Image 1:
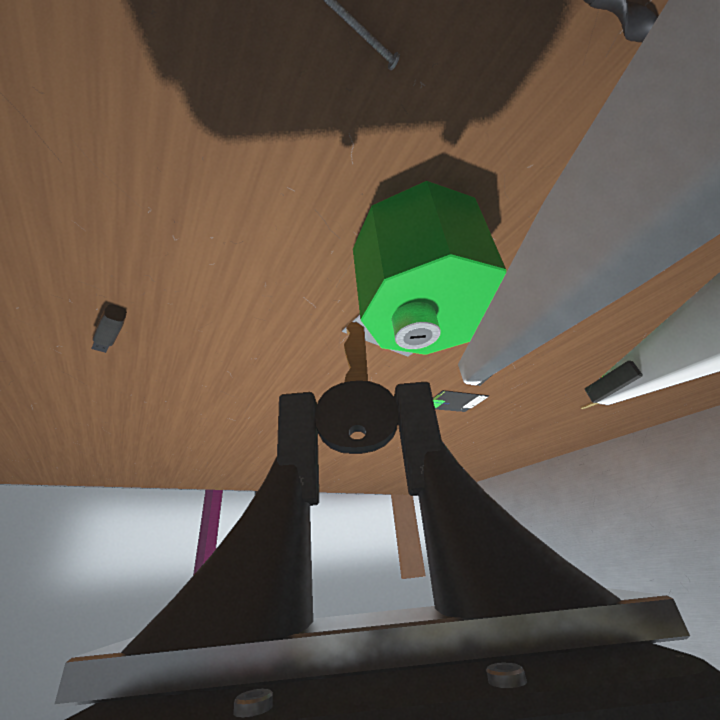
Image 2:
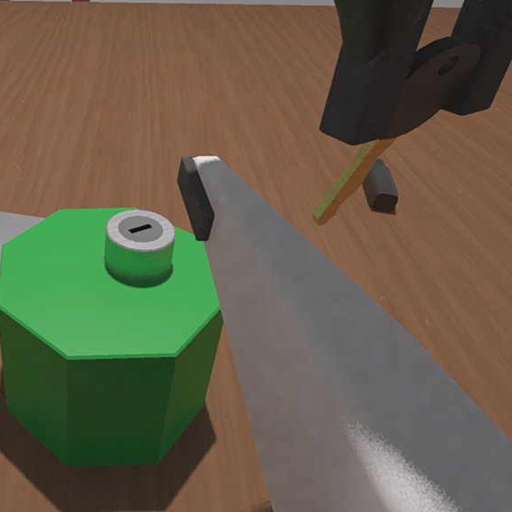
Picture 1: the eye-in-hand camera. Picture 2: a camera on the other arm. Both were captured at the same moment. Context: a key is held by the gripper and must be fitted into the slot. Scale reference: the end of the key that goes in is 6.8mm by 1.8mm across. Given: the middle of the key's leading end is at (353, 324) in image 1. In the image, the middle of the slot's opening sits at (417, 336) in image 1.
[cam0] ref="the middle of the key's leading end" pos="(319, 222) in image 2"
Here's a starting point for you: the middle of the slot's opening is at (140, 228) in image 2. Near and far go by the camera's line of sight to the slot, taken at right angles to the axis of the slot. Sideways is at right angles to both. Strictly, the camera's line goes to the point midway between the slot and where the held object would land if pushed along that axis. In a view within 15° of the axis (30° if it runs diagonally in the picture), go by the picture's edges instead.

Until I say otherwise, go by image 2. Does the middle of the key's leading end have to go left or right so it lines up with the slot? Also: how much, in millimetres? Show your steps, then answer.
Leading end at (319, 222), slot at (140, 228)
Gap along the axis ≈ 15.2 mm
Pushed straight in, it lands at (302, 270)
Its miss has a component of 166.8 px right
Scale that way ≈ 3.91 px/mm
Offset = 166.8 / 3.91 = 42.7 mm
Final answer: Left, 42.7 mm

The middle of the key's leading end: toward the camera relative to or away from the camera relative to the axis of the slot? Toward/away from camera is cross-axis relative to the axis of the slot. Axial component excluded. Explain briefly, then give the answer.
Image 2: leading end at (319, 222), slot at (140, 228)
Image 1: leading end at (353, 324), slot at (417, 336)
Let g be the gap along the axis, d the offset away from image 2's camera, and s the offset to the right in image 2
s ≈ 42.7 mm
In image 2 it looks 6.0 mm out along the axis: 0.81 g + 0.58 d - 0.11 s = 6.0
In image 1 it looks -19.4 mm across the axis (right is positive): -0.86 d - 0.51 s = -19.4
Solving: g = 15.2 mm, d = -2.8 mm
Final answer: Toward

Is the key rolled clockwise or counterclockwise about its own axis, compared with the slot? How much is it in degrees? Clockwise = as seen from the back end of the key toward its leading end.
0 degrees

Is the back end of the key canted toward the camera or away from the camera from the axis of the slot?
Toward
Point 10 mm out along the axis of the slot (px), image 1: (422, 356)
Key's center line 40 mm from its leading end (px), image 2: (429, 76)
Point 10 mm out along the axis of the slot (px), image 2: (143, 199)
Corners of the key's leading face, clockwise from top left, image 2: (313, 220), (319, 218), (325, 224), (318, 225)
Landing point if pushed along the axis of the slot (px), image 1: (350, 289)
